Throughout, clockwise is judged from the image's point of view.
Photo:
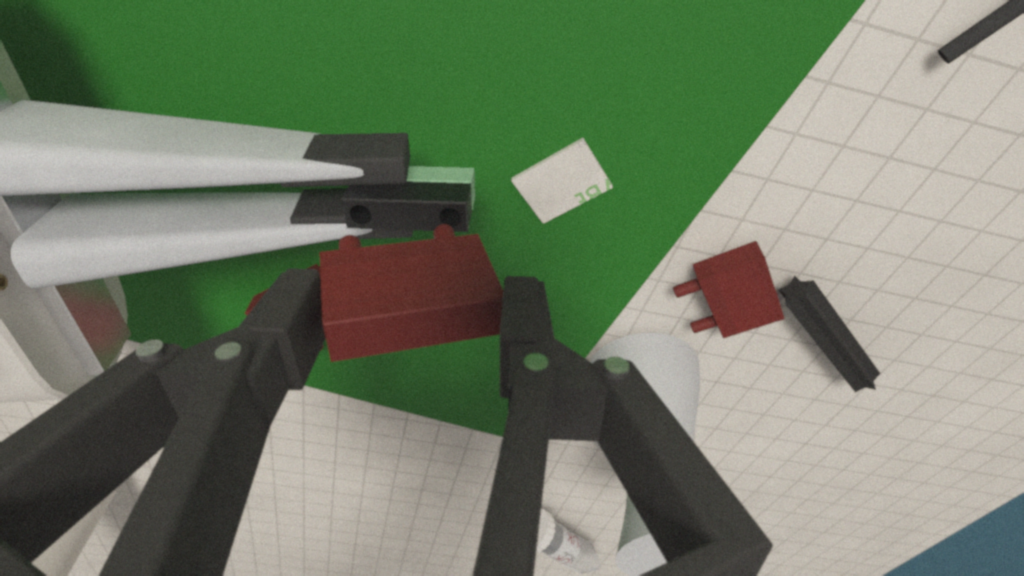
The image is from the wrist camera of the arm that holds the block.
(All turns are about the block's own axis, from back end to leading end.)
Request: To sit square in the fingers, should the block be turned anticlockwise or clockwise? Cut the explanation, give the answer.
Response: Anticlockwise
